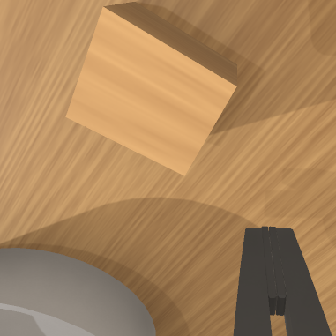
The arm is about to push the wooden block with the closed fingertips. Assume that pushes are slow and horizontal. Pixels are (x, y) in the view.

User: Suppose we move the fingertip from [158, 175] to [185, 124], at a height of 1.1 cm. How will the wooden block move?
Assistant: It slides, and turns counterclockwise by about 25° (seen from above).
